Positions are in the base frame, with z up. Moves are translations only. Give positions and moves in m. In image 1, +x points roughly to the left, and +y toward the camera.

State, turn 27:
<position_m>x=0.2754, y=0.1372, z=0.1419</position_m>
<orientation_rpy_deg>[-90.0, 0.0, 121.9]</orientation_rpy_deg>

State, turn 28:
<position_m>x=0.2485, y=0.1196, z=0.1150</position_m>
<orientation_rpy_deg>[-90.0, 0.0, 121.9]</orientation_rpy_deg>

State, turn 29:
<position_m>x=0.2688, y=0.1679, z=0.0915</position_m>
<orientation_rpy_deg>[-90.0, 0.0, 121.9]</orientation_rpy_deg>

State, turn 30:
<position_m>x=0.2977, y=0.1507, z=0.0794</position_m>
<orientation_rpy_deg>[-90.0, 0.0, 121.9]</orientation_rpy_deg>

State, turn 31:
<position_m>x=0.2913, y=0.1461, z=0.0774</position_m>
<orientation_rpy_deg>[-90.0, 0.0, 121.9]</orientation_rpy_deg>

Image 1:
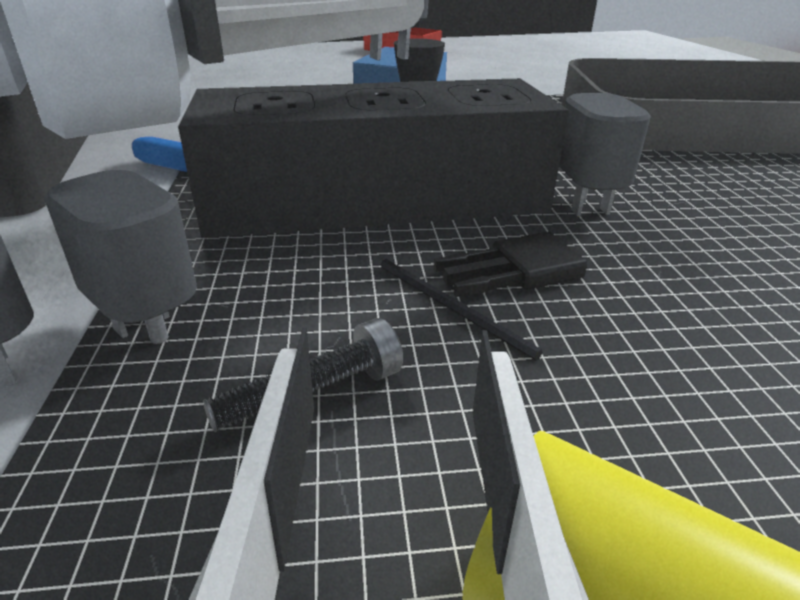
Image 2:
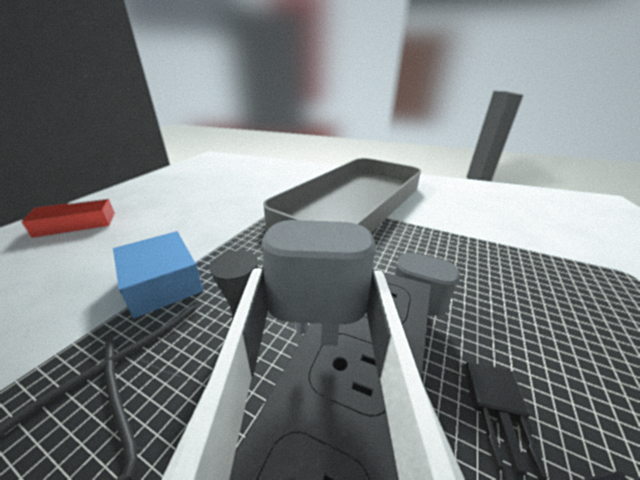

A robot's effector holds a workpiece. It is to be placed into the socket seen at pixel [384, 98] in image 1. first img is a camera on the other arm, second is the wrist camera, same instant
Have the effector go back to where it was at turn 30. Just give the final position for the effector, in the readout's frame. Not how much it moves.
x=0.2977, y=0.1507, z=0.0794
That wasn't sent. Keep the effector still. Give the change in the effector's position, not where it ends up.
x=0.0000, y=0.0000, z=0.0000
